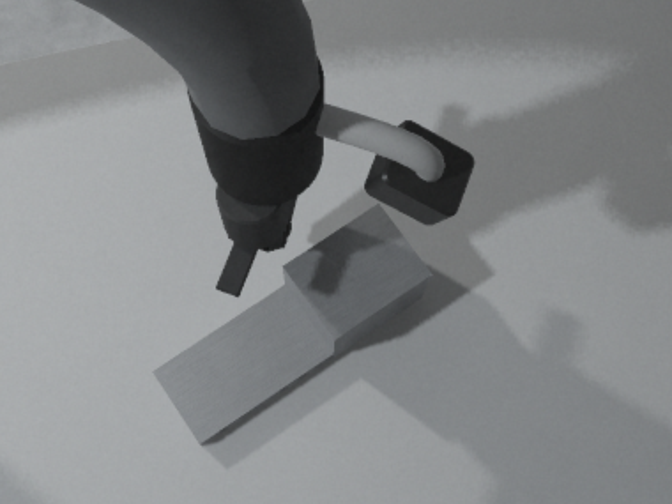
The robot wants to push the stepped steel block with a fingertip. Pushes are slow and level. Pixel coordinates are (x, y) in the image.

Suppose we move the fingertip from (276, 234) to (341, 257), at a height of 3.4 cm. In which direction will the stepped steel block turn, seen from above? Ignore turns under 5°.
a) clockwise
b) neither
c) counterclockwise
a

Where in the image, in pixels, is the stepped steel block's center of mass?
(325, 304)
